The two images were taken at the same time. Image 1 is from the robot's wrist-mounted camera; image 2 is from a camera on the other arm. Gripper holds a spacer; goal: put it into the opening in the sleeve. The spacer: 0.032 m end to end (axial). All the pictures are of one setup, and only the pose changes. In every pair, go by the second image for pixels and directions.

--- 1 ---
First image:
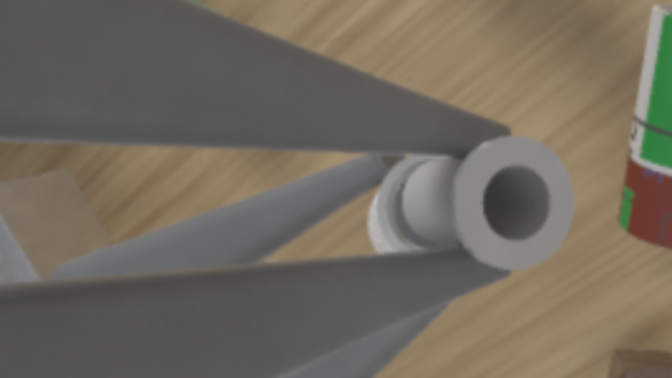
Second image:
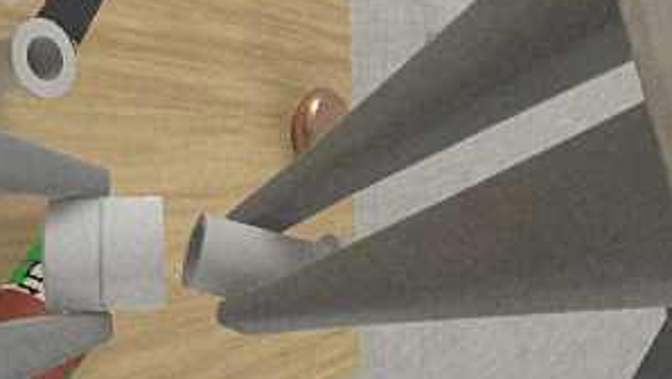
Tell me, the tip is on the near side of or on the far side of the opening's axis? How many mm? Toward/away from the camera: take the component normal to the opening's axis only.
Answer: 0.1 mm to the far side
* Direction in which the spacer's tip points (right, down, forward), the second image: [-0.94, -0.25, -0.22]

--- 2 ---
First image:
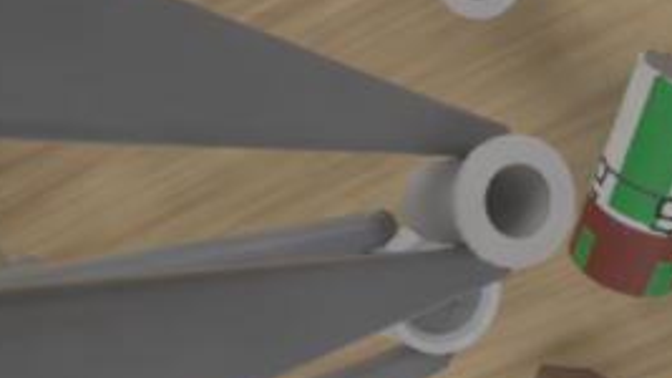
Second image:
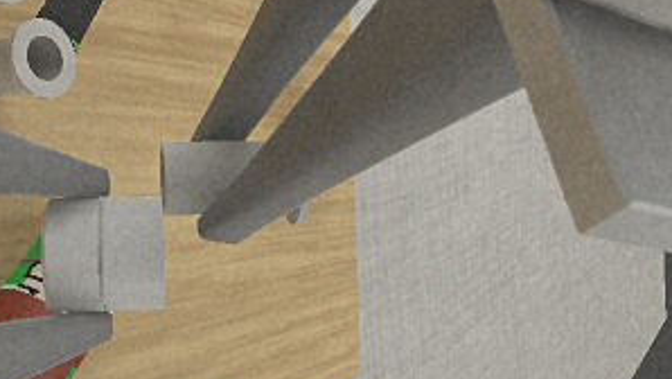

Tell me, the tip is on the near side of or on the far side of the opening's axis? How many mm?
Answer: 8.1 mm to the far side
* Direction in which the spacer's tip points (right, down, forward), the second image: [-0.99, 0.03, -0.13]

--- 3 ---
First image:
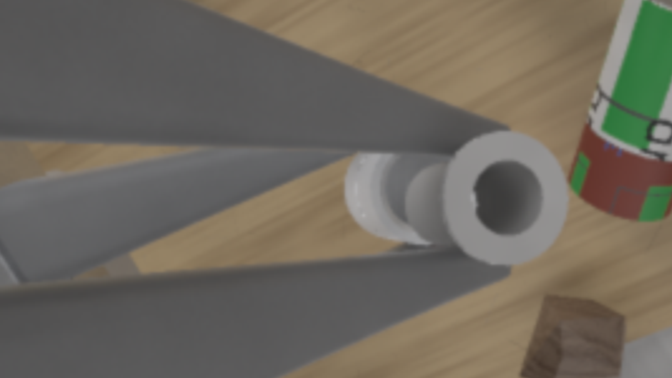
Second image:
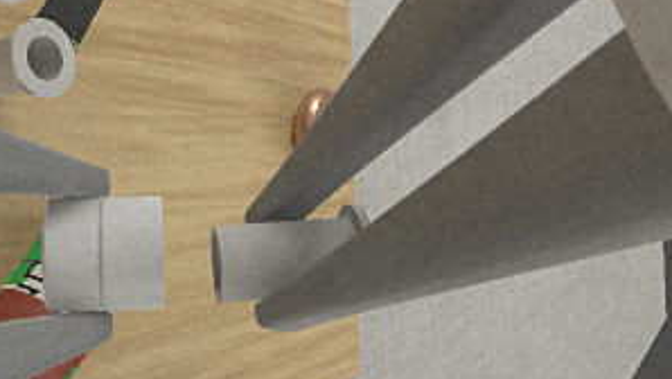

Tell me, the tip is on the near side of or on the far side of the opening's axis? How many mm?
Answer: 1.6 mm to the near side
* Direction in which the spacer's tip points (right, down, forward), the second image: [-0.99, 0.07, -0.13]

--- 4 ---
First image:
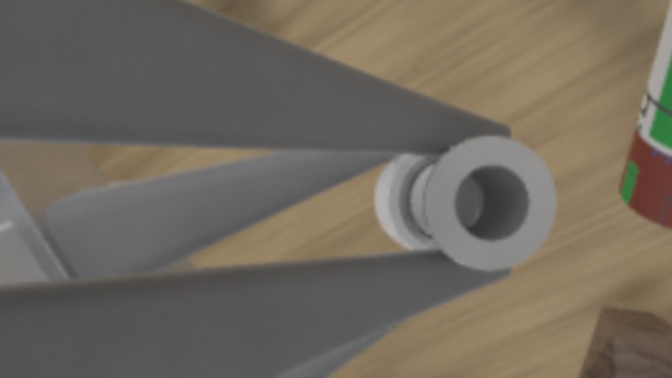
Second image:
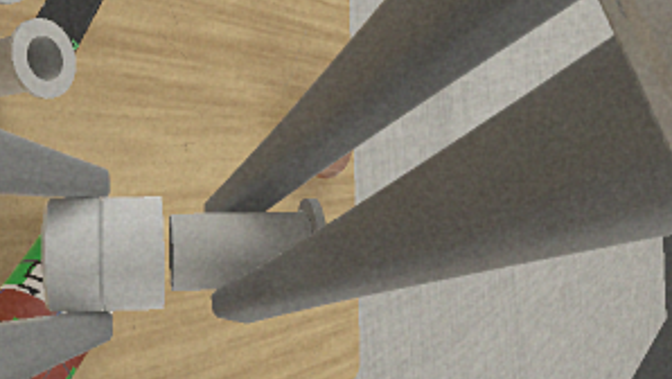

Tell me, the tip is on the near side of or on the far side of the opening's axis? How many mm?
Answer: 0.1 mm to the far side
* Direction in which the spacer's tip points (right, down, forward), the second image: [-0.99, 0.02, -0.11]
